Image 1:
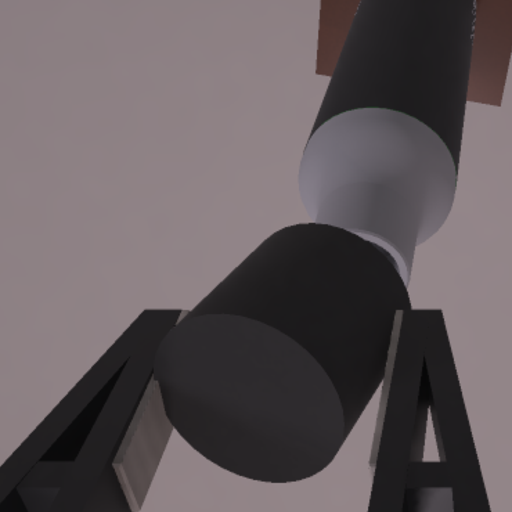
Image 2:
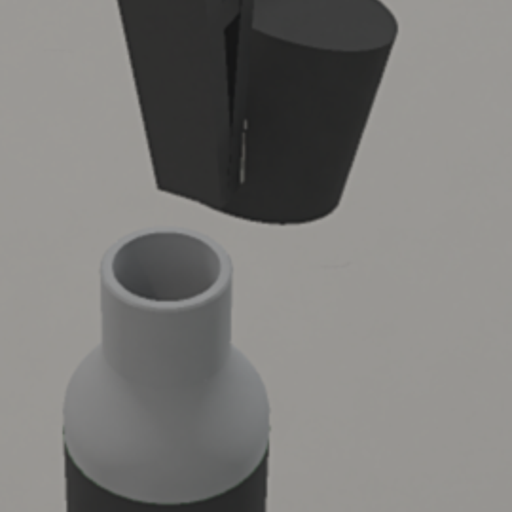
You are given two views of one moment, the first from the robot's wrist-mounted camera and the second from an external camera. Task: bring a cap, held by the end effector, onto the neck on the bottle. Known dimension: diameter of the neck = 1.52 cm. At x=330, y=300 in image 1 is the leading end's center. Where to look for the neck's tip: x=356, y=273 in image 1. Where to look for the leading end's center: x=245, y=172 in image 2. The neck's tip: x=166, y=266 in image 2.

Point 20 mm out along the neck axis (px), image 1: x=331, y=374
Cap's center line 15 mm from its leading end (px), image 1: x=272, y=371
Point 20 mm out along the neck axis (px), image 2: x=166, y=123
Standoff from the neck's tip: 17 mm
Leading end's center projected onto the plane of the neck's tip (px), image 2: x=241, y=294
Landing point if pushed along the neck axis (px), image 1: x=352, y=217

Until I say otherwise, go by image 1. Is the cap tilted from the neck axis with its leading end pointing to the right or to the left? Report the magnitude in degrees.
15° right

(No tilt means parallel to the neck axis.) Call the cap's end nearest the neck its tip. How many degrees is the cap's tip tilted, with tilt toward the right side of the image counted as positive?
15°

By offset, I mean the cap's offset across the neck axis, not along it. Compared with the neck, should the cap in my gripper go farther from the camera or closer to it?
It should go farther from the camera.

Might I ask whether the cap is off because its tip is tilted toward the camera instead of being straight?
No

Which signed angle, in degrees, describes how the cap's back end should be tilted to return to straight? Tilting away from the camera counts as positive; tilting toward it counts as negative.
+5°
